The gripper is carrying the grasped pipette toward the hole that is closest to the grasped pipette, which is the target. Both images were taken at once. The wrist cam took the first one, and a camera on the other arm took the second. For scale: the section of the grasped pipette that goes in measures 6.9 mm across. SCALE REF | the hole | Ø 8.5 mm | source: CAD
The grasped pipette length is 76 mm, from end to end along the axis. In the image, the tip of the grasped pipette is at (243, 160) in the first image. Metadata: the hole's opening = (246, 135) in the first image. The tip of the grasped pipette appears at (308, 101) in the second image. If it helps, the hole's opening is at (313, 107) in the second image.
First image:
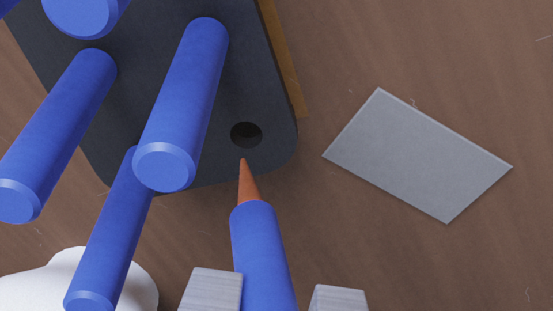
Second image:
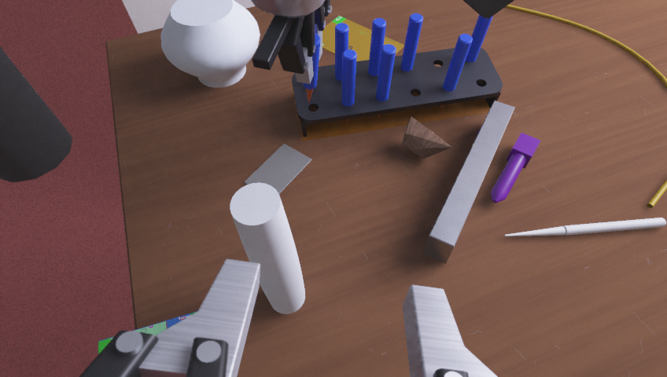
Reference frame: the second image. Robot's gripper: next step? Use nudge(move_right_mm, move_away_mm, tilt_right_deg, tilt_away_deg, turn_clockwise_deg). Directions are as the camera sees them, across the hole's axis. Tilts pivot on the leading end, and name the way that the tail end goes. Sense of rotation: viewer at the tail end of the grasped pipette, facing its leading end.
nudge(3.2, -1.0, -4, 11, 0)
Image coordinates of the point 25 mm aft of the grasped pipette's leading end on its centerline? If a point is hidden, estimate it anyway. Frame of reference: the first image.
(252, 217)
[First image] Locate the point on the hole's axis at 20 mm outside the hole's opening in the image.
(238, 183)
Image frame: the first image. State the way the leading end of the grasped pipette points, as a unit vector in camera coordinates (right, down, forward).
[-0.13, -0.49, 0.86]
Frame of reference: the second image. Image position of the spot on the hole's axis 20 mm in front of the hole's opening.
(311, 90)
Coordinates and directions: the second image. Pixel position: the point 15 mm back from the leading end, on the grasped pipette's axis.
(309, 91)
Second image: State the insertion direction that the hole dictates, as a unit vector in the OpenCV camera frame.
[0.01, 0.49, 0.87]
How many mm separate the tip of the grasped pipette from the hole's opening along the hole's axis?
6.6 mm
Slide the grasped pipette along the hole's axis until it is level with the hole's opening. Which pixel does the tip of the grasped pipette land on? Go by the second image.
(309, 106)
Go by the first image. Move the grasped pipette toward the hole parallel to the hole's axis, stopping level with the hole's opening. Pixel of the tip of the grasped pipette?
(245, 145)
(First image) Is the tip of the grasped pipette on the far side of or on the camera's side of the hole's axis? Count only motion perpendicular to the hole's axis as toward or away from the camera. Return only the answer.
Far side
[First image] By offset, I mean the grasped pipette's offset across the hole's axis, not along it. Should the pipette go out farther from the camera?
No
